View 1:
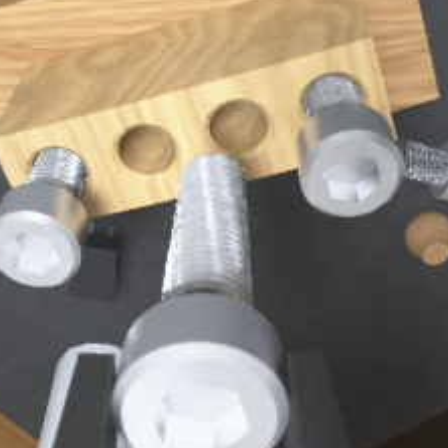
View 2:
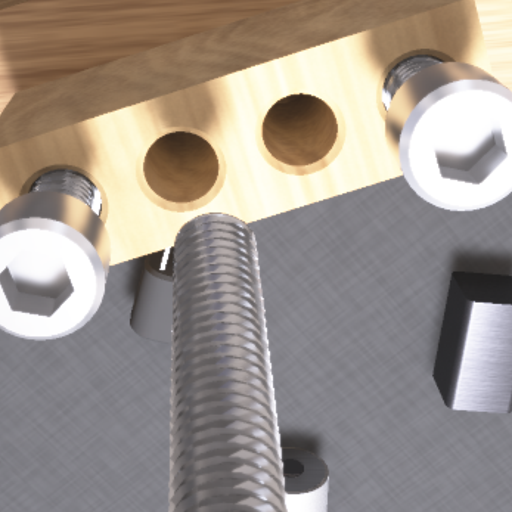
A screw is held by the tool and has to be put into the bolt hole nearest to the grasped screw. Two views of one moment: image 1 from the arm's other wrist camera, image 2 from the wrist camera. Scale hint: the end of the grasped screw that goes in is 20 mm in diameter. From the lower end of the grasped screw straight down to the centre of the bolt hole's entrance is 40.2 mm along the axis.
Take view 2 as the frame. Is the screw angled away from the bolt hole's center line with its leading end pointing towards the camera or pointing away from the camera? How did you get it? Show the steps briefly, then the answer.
If it were straight, the screw would be seen about 24° from end-on
It's seen about 35° from end-on
Its rear end leans 35 - 24 = 11° away from the camera, so its leading end points towards the camera
Answer: towards
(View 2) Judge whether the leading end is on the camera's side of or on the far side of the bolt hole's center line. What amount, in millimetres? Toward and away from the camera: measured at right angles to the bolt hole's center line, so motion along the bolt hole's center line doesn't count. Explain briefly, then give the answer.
View 2: leading end at (214, 245), bolt hole at (181, 169)
View 1: leading end at (213, 181), bolt hole at (238, 129)
Let g be the gap along the axis, d the offset away from view 2's camera, and s the offset to the right in view 2
s ≈ 8.4 mm
In view 2 it looks 17.4 mm out along the axis: 0.33 g + 0.94 d - 0.04 s = 17.4
In view 1 it looks 15.4 mm out along the axis: 0.49 g - 0.87 d - 0.05 s = 15.4
Solving: g = 40.5 mm, d = 4.6 mm
Answer: 4.6 mm to the far side
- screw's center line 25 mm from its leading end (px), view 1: (211, 215)
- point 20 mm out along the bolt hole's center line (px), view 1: (239, 159)
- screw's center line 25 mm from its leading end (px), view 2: (218, 313)
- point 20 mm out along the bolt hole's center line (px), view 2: (179, 196)
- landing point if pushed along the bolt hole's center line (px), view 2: (211, 185)
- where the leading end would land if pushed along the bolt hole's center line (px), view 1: (214, 117)
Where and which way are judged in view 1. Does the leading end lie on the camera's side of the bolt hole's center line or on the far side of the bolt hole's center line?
camera's side
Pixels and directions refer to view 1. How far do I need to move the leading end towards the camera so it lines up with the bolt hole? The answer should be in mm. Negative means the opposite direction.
-4.9
